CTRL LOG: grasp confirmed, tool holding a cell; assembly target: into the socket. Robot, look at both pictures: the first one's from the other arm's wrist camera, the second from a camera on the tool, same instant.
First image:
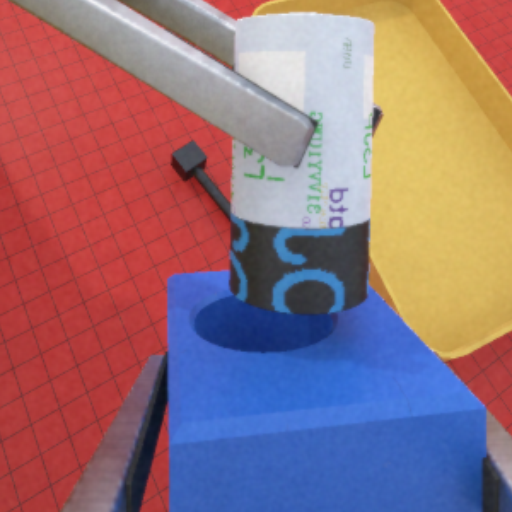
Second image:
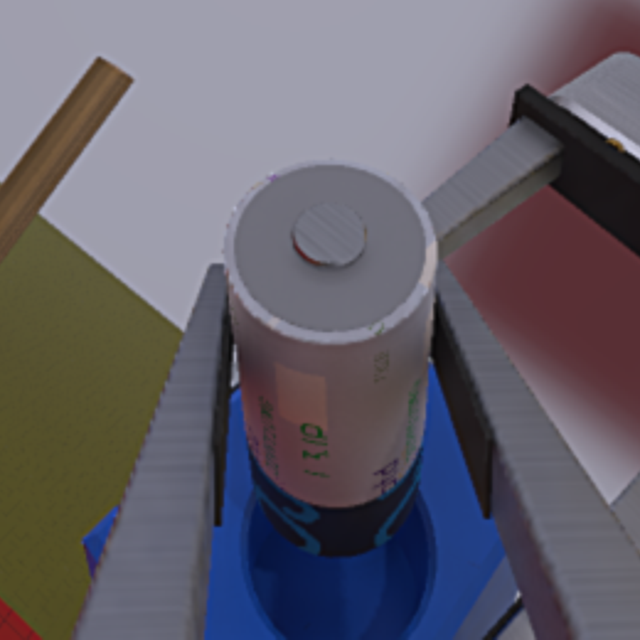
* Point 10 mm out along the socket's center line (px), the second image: (341, 504)
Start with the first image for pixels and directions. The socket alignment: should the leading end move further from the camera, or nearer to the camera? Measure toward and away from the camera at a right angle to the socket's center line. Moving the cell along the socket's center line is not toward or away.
Further
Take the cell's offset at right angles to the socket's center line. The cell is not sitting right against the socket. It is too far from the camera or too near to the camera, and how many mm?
Too near to the camera, by 4 mm.
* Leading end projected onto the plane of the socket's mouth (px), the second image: (333, 480)
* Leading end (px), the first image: (298, 288)
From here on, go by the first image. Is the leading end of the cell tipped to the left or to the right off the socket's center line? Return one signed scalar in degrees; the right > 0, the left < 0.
-1
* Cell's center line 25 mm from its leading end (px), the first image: (301, 155)
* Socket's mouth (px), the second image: (338, 538)
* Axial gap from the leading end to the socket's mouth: 7 mm
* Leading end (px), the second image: (335, 456)
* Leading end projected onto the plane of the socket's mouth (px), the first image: (298, 324)
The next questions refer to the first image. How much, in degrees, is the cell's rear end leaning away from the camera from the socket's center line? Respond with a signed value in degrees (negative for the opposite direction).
3
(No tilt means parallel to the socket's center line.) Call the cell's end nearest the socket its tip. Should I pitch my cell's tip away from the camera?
Yes.
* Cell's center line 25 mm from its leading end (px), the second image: (332, 360)
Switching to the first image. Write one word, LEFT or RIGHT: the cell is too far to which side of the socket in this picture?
RIGHT
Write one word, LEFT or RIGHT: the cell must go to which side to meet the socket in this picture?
LEFT
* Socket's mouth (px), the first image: (263, 314)
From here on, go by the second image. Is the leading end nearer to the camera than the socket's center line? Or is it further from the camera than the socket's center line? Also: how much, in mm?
8 mm further
